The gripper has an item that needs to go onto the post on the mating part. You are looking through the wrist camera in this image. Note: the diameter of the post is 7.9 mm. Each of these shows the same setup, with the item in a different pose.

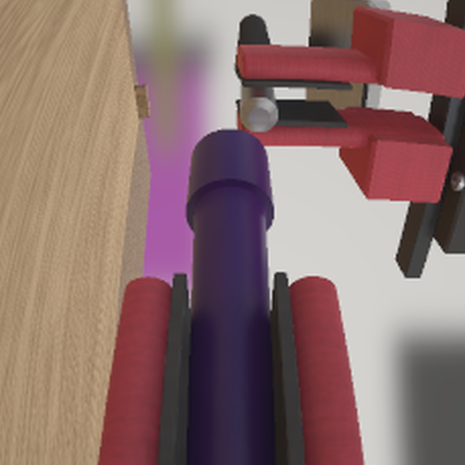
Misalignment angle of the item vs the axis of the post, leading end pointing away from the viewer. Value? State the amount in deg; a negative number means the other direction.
-9

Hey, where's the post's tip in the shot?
[259, 117]

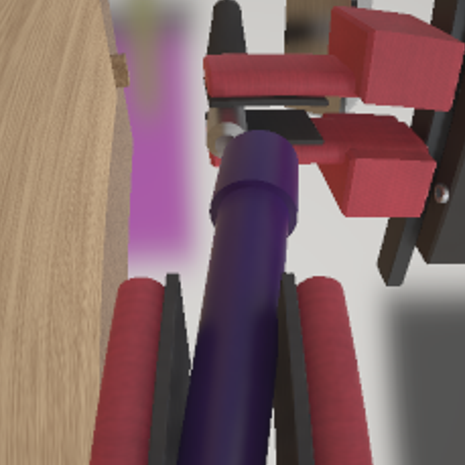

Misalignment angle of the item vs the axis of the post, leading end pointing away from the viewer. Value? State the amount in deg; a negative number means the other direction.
-3

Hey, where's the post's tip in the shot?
[226, 145]
